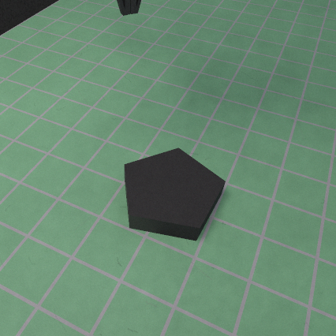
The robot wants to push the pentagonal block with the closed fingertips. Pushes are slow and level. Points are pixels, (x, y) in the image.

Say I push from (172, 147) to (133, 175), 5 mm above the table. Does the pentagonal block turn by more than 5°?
Yes.
